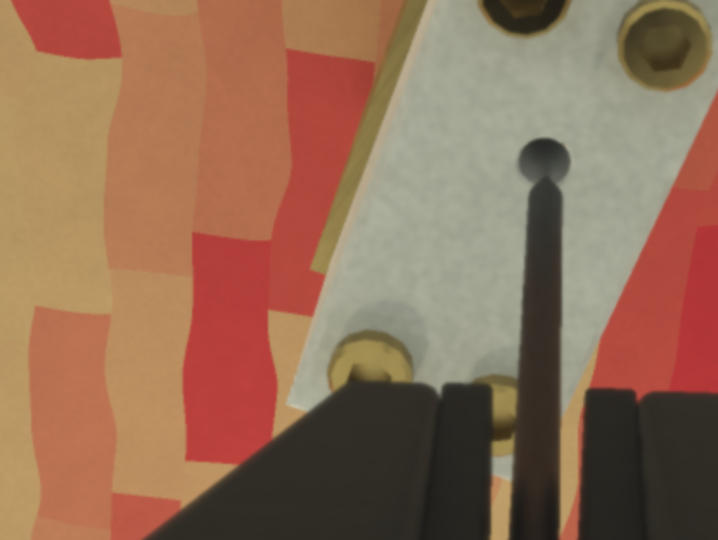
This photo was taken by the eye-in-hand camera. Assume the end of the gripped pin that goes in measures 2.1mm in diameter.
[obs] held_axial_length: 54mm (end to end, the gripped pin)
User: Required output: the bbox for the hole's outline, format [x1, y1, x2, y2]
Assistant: [518, 138, 570, 187]

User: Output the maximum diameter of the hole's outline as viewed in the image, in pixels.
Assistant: 53

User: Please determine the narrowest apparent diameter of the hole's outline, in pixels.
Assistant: 48

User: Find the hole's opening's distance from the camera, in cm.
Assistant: 9.8 cm

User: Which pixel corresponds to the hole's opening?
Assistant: [544, 163]

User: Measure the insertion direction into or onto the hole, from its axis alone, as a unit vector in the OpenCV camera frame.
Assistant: [0.03, -0.44, 0.90]

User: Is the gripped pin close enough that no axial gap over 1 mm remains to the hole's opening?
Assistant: no

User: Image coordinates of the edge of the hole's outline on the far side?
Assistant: [543, 187]

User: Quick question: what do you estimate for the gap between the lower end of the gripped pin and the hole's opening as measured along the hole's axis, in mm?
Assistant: 4

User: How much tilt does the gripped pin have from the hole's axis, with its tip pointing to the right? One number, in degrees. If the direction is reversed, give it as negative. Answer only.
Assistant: 0

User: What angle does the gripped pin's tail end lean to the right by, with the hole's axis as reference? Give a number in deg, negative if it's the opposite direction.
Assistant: 0

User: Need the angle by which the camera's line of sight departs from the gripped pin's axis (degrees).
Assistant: 23

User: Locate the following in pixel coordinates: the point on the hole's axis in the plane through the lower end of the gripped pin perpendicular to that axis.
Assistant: [543, 186]

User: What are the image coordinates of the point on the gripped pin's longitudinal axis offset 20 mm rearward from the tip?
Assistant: [540, 336]

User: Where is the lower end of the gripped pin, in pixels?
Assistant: [546, 177]

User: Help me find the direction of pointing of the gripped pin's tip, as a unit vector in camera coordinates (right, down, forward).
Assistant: [0.03, -0.45, 0.89]

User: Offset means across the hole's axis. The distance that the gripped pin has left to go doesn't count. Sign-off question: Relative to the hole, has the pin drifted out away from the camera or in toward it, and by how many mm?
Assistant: In toward the camera, 1 mm

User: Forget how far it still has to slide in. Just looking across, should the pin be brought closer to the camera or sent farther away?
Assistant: farther away

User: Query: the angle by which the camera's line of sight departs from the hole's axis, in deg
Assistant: 23
